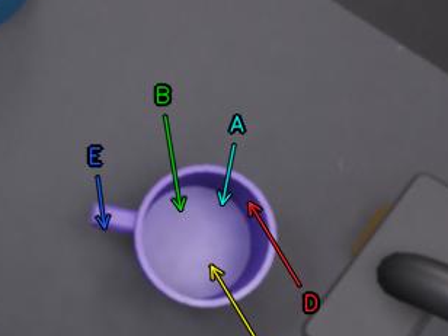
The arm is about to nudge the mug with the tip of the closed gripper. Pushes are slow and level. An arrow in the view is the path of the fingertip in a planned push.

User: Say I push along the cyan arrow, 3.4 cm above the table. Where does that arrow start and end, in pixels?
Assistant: From [234, 144] to [222, 204]

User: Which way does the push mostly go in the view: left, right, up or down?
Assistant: down

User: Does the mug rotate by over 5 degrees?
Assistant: Yes
